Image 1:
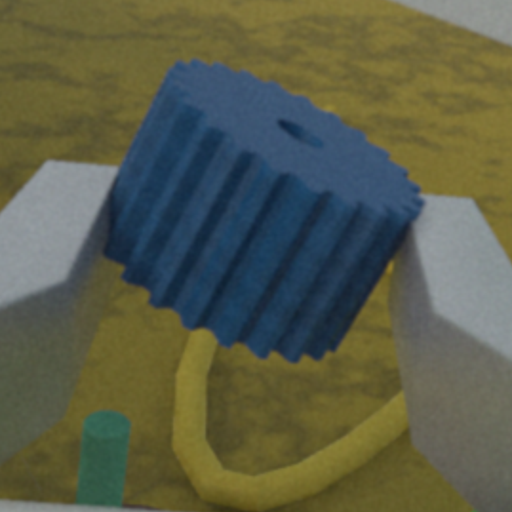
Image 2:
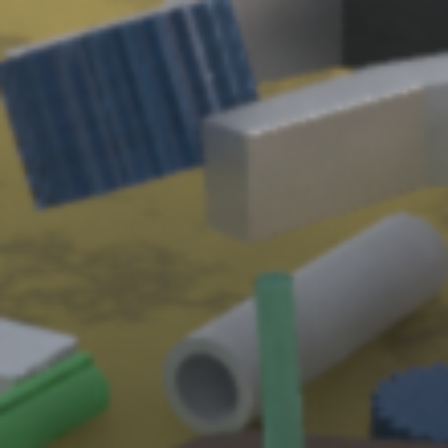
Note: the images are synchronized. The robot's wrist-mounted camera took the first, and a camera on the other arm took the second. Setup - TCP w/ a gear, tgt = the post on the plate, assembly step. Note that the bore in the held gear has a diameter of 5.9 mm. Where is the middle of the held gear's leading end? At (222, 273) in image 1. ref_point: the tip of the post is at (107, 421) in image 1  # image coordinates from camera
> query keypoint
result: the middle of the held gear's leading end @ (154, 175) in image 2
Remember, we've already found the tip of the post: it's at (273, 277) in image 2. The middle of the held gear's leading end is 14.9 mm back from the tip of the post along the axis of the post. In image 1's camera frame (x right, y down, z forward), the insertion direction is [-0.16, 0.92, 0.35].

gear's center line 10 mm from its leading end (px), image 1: (261, 203)
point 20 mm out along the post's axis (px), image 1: (124, 259)
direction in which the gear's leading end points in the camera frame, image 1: [-0.48, 0.83, 0.30]
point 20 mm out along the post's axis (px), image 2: (263, 132)
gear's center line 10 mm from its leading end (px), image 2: (132, 101)
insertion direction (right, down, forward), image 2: [0.05, 0.92, 0.39]
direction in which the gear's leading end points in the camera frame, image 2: [0.28, 0.95, 0.14]
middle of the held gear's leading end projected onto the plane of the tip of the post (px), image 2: (164, 282)
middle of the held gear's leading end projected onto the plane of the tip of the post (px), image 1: (206, 383)
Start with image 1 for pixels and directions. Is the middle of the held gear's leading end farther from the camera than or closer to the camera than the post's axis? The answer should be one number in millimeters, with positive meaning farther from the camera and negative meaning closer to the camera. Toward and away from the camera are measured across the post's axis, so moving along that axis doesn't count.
9.8
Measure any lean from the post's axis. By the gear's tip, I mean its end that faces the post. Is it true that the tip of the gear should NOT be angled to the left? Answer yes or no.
yes
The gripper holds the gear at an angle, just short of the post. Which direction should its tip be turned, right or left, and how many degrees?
Right, 19 degrees
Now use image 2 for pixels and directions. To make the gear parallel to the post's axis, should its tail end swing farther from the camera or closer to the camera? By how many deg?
15° closer
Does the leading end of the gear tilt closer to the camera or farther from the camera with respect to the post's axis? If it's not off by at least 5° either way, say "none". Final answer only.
closer
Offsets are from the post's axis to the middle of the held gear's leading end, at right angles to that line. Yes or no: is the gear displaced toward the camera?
No
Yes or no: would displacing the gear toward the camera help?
Yes
